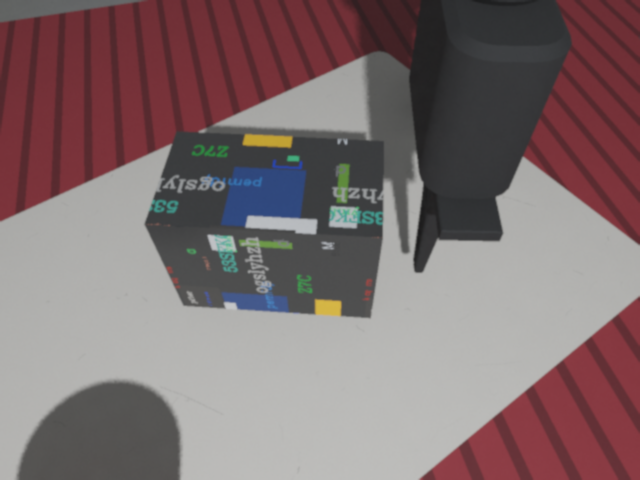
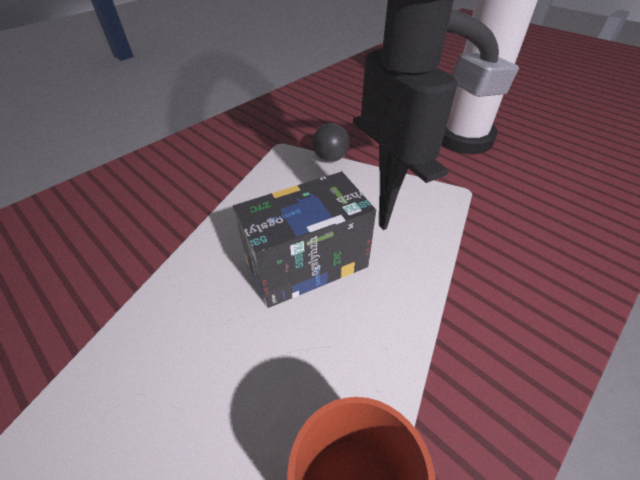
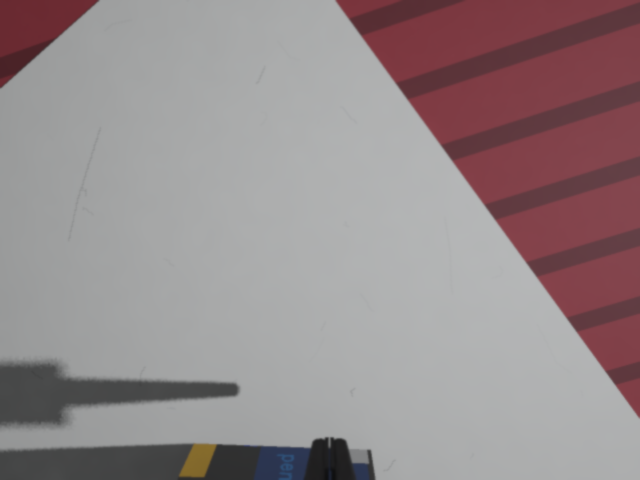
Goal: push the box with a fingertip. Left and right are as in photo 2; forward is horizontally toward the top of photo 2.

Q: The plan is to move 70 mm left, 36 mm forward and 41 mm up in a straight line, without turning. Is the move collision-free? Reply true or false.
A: false
